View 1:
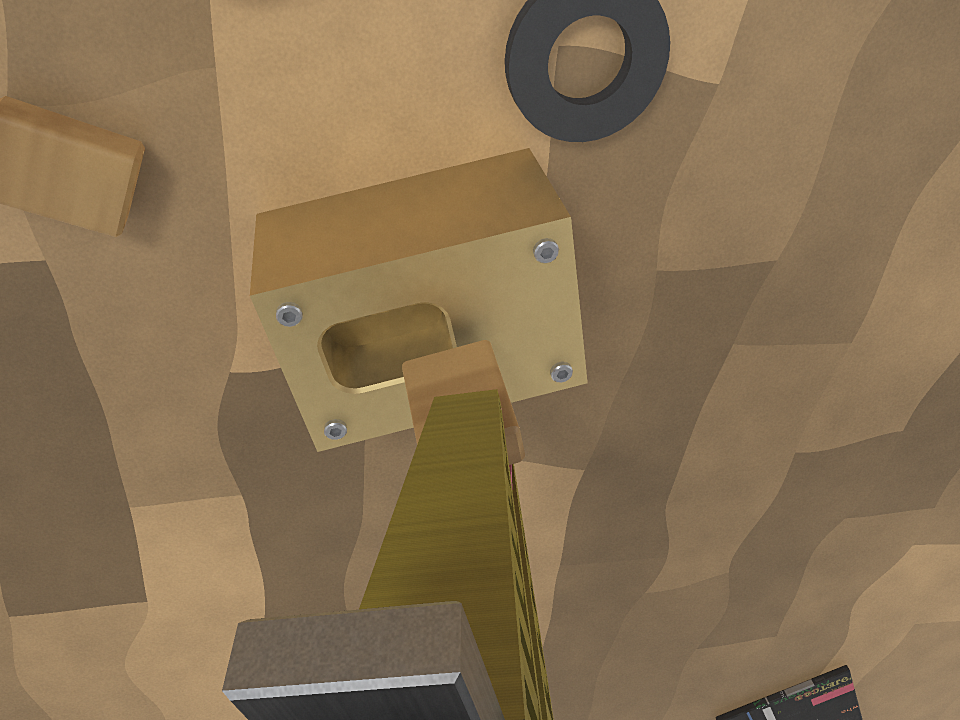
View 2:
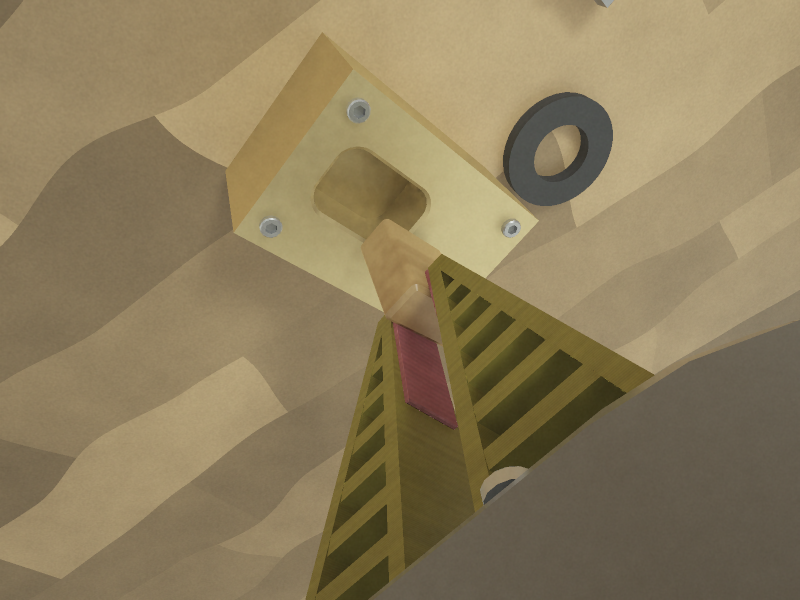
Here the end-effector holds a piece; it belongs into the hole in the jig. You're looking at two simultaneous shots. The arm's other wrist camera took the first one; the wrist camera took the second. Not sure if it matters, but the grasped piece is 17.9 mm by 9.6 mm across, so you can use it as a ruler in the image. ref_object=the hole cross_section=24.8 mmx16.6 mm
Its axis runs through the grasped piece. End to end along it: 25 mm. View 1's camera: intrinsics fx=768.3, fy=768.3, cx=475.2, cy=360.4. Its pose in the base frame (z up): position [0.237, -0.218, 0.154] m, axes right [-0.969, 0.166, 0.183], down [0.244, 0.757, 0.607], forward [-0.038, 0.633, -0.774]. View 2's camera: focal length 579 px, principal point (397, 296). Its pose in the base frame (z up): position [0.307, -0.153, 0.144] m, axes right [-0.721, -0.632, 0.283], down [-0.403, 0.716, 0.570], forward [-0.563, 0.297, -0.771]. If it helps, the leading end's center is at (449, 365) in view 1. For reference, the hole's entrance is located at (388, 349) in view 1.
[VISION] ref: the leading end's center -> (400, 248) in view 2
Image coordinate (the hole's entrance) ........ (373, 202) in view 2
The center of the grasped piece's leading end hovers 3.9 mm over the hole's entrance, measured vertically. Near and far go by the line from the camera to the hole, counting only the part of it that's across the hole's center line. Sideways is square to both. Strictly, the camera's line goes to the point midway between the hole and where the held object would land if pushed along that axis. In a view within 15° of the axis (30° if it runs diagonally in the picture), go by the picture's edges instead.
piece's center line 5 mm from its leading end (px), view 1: (453, 382)
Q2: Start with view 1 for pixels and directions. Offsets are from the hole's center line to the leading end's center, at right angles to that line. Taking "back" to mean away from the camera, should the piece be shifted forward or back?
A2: forward
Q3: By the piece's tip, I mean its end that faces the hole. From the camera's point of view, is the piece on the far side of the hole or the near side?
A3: The far side
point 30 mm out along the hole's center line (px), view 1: (406, 456)
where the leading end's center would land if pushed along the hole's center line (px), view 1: (446, 353)
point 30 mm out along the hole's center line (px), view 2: (414, 276)
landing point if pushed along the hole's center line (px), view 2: (395, 240)
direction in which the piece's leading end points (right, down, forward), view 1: [-0.20, -0.65, 0.73]
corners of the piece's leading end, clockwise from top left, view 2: (385, 219), (436, 251), (414, 274), (362, 245)
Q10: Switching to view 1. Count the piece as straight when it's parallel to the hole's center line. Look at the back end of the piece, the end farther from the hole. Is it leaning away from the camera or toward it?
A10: Away
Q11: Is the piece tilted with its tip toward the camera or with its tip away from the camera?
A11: It's tilted 3° with its tip toward the camera.
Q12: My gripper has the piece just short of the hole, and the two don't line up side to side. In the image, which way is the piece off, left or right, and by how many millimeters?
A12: Right, 11.0 mm
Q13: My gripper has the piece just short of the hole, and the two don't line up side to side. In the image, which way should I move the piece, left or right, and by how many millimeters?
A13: Left, 11.0 mm
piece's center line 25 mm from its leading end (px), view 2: (432, 319)
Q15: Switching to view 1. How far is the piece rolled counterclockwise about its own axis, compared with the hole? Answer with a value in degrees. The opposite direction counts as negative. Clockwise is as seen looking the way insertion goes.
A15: 1
